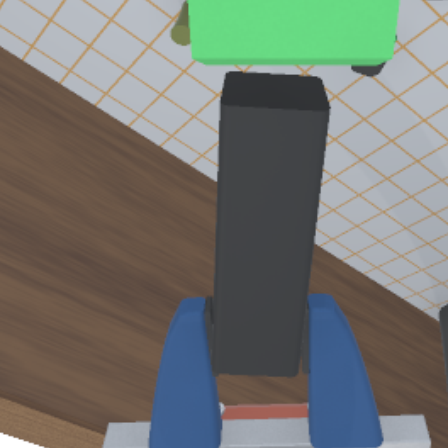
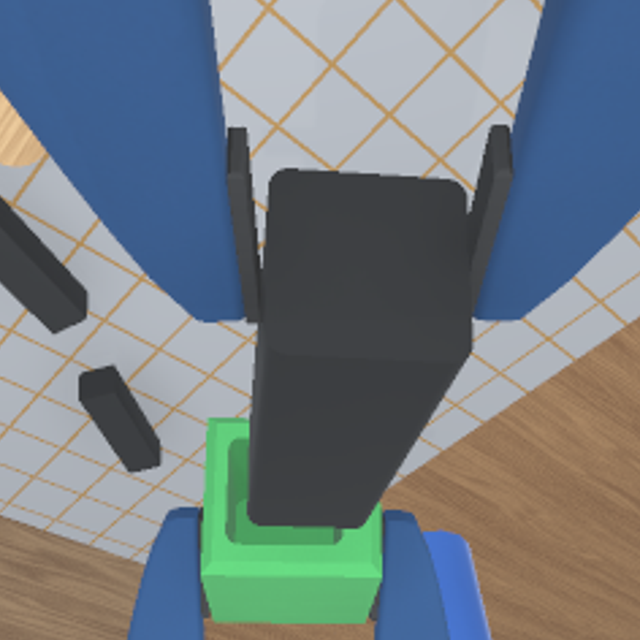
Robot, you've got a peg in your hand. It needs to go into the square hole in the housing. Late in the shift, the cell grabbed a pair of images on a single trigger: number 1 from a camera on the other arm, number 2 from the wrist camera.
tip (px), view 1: [274, 89]
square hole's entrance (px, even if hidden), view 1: [295, 36]
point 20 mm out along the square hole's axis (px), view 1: [293, 117]
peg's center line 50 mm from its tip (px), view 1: [261, 267]
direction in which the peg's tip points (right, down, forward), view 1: [0.06, -0.91, -0.40]
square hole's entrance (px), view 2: [284, 490]
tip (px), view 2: [308, 469]
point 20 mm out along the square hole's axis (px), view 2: [285, 449]
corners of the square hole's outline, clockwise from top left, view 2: [228, 437], [341, 438], [343, 545], [224, 544]
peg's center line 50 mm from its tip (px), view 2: [340, 360]
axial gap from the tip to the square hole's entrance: 12.4 mm
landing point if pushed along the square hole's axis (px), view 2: [306, 493]
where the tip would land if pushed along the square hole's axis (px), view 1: [275, 37]
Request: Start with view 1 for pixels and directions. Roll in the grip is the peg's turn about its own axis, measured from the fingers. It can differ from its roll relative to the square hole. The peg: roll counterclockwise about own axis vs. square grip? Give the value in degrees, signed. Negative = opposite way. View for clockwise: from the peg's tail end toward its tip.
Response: 0
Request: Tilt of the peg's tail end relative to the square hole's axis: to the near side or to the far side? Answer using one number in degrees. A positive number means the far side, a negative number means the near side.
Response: -6
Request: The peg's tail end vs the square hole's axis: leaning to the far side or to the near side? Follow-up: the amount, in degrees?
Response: near side, 6 degrees
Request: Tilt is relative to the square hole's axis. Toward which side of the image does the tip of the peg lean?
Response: Right
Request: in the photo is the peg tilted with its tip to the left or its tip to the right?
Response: right
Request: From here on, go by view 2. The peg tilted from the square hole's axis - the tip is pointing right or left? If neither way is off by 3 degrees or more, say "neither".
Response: left
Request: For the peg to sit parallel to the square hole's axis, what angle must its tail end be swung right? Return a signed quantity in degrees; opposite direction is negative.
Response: -4
